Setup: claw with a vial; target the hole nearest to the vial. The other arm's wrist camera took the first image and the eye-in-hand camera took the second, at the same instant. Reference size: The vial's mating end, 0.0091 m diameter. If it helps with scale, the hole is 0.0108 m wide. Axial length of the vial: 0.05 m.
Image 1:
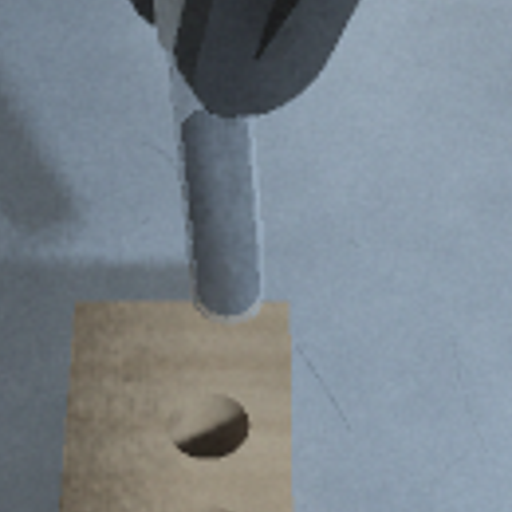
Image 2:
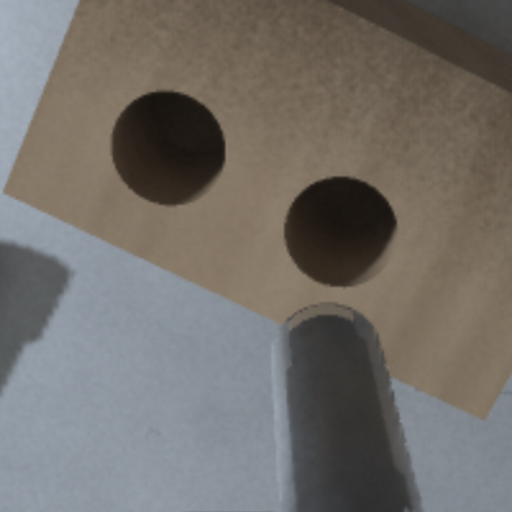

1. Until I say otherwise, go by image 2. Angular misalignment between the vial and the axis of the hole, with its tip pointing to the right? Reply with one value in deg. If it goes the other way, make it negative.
-6
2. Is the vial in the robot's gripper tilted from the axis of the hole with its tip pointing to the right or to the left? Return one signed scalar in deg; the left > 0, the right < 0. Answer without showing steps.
+6
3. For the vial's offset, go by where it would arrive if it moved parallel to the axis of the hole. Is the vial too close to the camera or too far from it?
Too far
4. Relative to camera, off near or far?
Far
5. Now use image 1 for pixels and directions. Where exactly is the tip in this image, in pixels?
[229, 300]
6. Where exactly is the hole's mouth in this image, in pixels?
[208, 425]
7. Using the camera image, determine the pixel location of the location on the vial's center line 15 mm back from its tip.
[221, 210]
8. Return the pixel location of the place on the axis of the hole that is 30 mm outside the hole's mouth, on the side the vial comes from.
[202, 275]
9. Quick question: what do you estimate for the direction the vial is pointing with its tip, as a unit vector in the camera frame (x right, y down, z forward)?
[0.06, 0.76, 0.65]
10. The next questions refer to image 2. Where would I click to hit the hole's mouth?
[340, 232]
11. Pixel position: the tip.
[326, 352]
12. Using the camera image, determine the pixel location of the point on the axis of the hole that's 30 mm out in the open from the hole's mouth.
[321, 339]
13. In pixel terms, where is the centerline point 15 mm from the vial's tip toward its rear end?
[337, 422]
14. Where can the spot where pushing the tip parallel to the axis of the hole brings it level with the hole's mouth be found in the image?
[340, 267]
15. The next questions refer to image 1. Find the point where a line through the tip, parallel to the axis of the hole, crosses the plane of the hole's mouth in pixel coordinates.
[232, 416]
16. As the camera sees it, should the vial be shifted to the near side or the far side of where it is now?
the near side
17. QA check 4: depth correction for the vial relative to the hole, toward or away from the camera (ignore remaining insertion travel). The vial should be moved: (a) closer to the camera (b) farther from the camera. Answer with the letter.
a
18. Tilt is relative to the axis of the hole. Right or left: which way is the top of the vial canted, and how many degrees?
Left, 3 degrees
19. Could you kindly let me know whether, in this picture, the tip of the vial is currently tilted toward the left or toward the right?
The tip is tilted toward the right.
